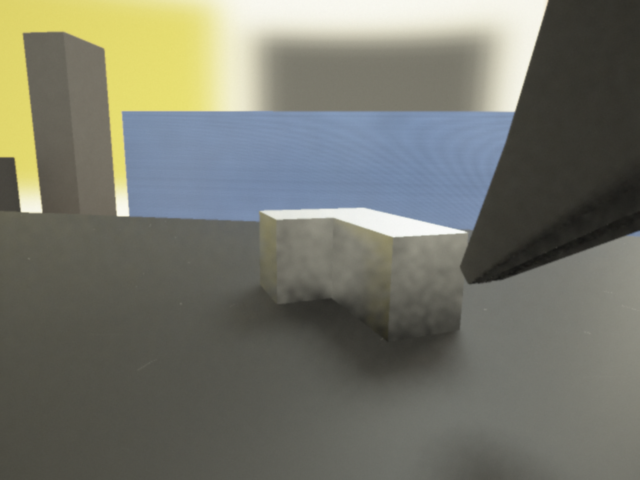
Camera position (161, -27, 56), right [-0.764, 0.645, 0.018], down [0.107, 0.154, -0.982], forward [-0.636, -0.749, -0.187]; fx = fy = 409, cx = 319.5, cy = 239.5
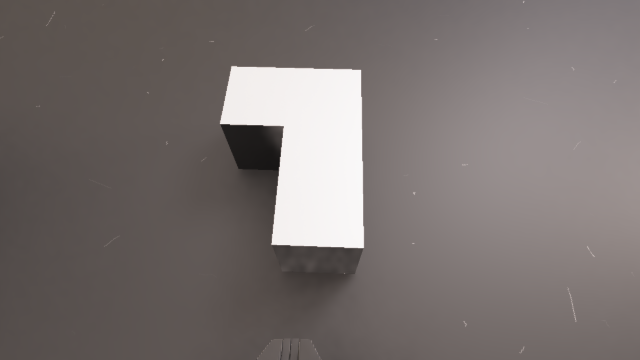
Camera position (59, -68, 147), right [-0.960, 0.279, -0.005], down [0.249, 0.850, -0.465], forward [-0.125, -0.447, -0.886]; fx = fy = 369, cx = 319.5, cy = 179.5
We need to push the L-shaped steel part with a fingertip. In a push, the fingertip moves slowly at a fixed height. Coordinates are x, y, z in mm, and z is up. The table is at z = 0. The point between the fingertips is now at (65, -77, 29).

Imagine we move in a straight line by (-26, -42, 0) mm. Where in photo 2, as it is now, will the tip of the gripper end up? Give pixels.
(333, 197)

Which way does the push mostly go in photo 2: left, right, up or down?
up

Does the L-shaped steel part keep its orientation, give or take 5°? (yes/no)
no
